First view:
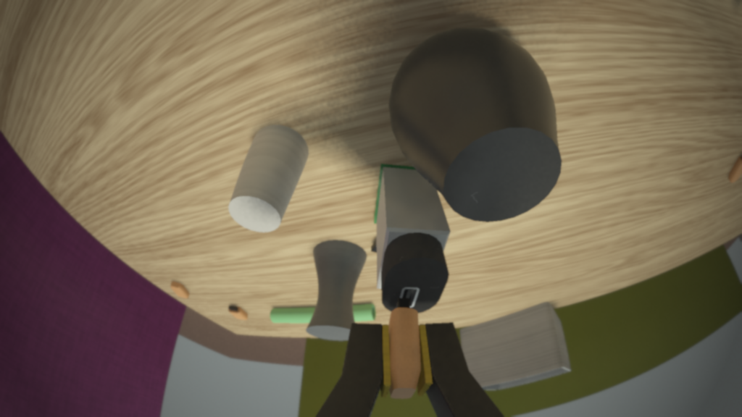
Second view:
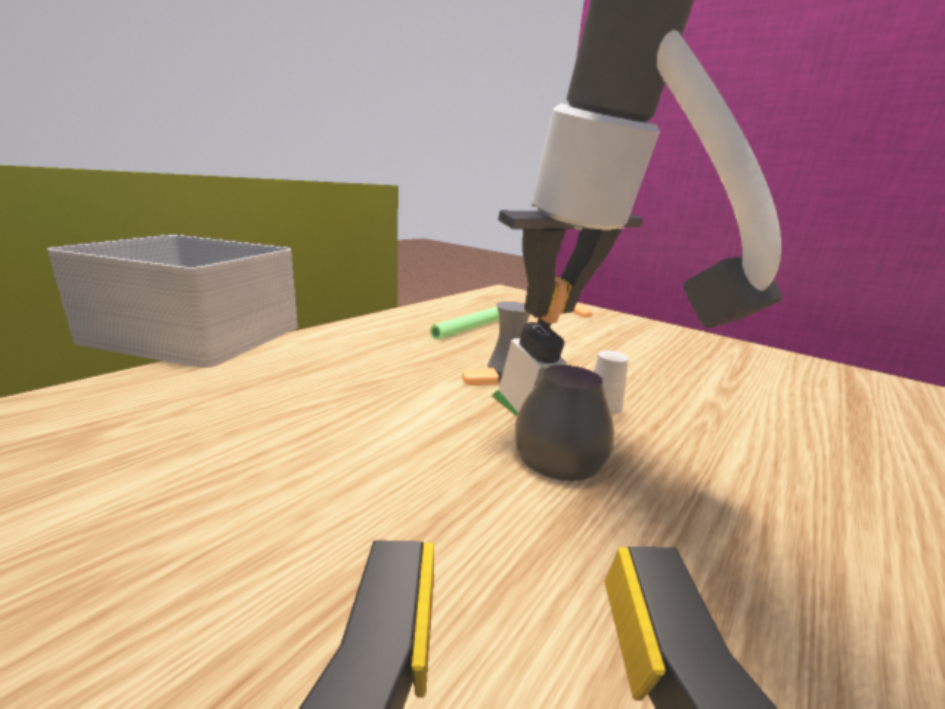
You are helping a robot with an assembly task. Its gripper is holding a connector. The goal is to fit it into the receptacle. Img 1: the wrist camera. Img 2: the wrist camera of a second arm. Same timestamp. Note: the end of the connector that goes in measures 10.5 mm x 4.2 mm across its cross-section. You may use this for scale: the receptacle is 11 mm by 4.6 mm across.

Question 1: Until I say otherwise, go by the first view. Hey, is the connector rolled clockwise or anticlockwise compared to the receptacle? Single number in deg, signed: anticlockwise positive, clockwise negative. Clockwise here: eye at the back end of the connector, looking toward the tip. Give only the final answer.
2
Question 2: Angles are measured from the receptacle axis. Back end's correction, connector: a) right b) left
a
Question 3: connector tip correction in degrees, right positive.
-3
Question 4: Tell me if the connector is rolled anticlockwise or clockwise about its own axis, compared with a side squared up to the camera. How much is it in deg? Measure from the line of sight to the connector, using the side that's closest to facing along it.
Clockwise, 8°
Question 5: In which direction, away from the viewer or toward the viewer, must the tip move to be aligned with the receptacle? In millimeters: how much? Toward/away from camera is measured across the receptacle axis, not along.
Toward, 1 mm
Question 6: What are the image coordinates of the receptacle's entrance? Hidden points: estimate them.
x=408, y=297
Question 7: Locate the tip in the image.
x=402, y=305
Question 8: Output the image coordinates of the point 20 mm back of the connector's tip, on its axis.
x=402, y=355
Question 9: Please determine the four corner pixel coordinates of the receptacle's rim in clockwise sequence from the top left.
x=404, y=288, x=417, y=289, x=411, y=306, x=399, y=306
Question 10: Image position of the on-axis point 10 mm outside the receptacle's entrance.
x=410, y=321
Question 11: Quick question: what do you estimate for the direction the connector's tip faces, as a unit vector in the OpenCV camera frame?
[0.06, -0.59, 0.80]
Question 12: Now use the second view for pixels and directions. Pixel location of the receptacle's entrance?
x=540, y=330
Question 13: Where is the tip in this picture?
x=543, y=325
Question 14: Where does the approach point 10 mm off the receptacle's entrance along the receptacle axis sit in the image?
x=544, y=317
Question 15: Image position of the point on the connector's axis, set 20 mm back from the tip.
x=552, y=298
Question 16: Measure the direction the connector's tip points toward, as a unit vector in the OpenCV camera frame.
[-0.21, 0.84, 0.50]
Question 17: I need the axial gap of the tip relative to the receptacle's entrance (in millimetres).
3 mm
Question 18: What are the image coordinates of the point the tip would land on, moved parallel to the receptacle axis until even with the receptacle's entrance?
x=542, y=329
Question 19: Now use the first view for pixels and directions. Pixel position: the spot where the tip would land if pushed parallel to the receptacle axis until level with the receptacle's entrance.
x=401, y=299
